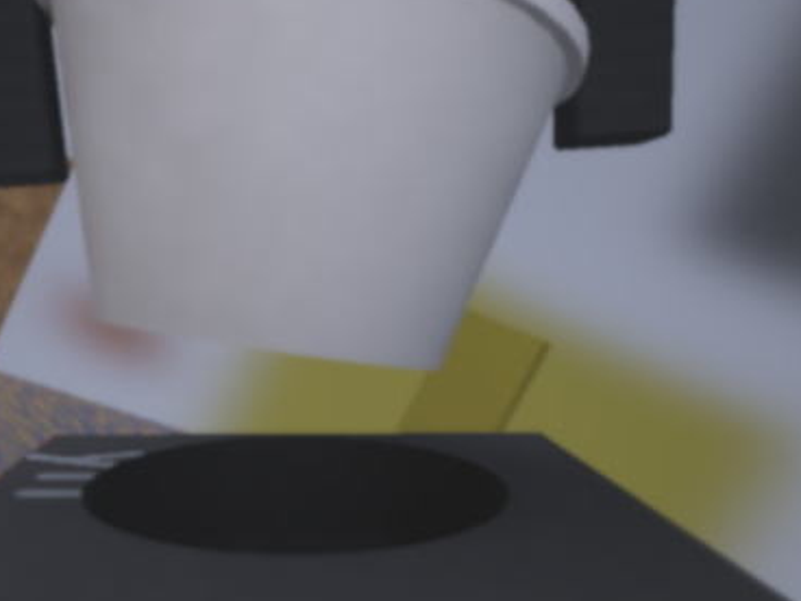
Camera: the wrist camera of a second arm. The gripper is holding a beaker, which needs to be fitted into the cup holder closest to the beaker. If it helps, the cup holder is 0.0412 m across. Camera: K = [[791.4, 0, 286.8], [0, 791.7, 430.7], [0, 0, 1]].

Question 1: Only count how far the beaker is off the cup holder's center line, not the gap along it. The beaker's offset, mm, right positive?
-2.6 mm
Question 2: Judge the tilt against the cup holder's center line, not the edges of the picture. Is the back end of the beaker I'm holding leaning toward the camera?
No.
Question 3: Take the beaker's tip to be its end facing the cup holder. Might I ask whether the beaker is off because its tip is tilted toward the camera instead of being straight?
Yes
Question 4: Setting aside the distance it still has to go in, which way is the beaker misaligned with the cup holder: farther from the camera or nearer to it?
Farther
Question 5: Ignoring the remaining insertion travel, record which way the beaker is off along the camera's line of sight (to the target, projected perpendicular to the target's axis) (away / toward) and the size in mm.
Away, 8.7 mm
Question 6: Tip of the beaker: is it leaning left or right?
Left.
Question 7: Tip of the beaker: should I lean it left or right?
Right.
